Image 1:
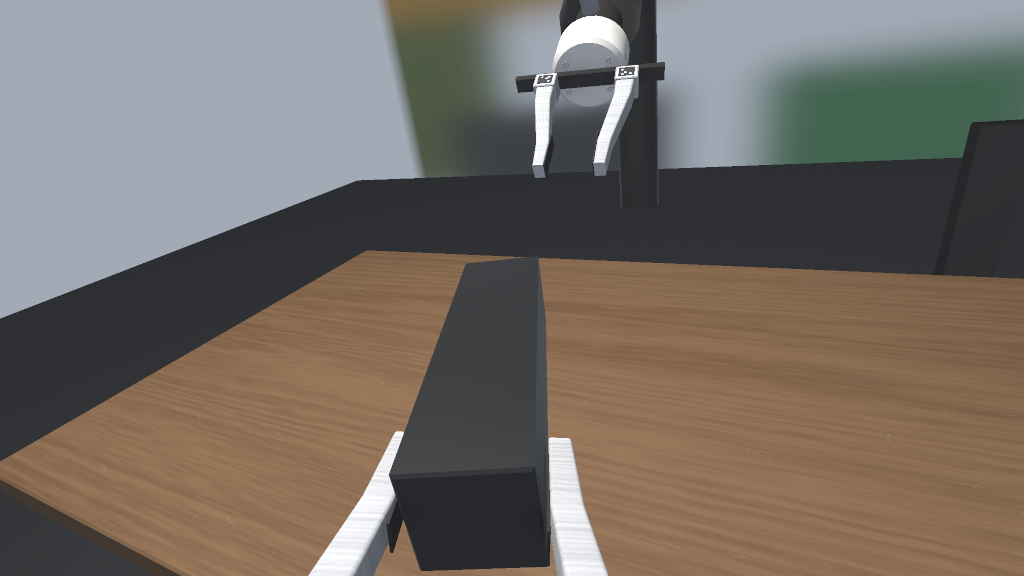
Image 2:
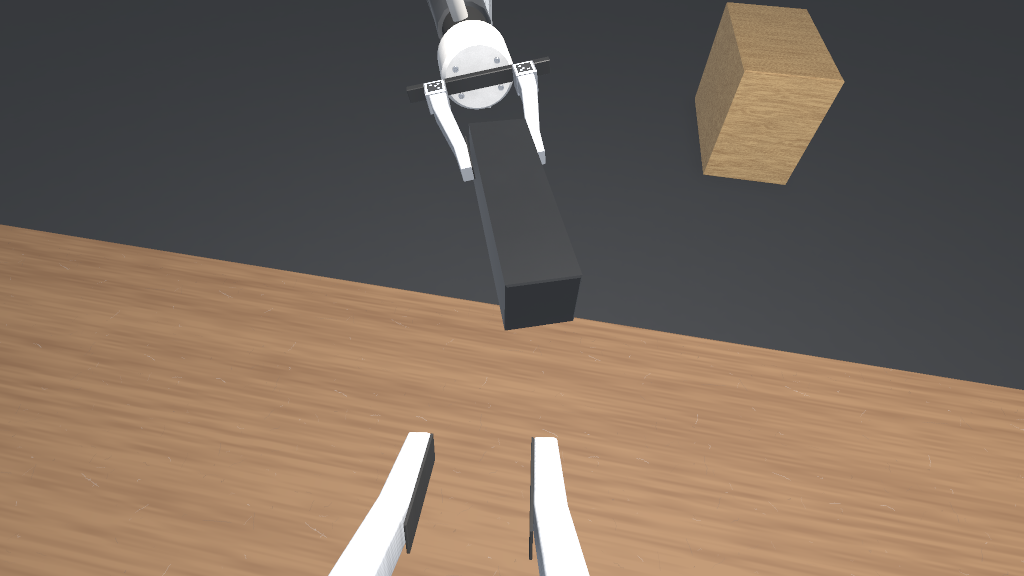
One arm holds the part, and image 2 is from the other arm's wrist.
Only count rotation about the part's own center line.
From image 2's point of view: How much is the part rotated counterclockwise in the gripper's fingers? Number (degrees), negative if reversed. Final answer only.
-8

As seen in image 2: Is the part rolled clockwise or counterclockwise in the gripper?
Clockwise

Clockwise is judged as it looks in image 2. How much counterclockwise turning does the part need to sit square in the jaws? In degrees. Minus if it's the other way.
8

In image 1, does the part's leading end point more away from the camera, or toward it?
Away
